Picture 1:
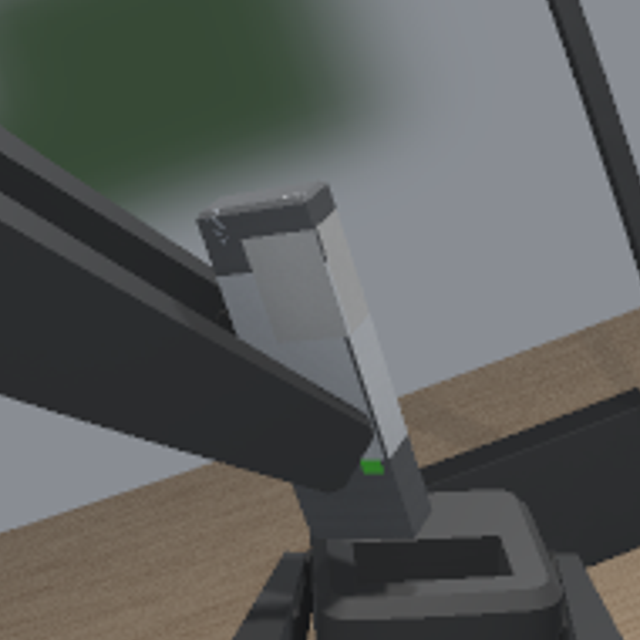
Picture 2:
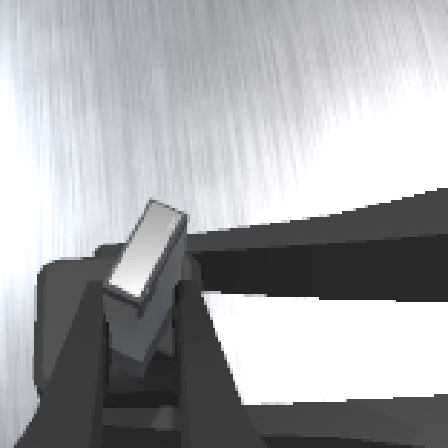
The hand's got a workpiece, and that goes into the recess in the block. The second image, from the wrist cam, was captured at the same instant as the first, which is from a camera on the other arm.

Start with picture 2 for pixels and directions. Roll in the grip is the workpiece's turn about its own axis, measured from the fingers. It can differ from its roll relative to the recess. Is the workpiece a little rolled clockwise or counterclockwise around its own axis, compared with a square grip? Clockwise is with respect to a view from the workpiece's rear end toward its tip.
Clockwise
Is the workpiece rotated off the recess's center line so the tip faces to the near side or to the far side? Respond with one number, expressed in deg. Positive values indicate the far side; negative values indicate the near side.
16
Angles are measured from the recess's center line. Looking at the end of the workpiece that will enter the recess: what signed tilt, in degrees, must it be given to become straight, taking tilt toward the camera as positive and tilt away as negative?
16°
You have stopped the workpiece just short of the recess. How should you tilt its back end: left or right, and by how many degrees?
Left, 2°
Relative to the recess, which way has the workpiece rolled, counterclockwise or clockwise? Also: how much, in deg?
29° clockwise
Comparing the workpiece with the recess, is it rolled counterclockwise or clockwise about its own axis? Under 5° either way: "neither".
Clockwise
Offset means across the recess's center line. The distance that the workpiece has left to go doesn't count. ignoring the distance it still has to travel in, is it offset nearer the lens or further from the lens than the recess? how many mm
nearer the lens, 9 mm
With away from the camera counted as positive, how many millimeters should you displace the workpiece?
9 mm
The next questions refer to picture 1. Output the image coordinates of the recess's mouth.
(431, 559)
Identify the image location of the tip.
(373, 528)
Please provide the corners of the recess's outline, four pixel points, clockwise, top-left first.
(352, 542), (499, 535), (514, 575), (357, 583)
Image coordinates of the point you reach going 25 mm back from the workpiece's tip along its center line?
(326, 392)
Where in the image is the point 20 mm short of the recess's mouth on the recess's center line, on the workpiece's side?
(433, 447)
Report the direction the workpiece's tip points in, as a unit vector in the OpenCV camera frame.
[0.29, 0.91, 0.30]
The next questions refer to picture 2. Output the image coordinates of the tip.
(145, 335)
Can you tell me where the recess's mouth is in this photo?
(146, 315)
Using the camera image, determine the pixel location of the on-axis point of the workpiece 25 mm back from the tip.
(145, 303)
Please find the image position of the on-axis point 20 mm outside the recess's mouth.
(141, 266)
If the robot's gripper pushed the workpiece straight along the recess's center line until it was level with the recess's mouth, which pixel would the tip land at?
(147, 349)
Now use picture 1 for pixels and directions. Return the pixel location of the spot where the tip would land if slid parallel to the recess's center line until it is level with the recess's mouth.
(373, 561)
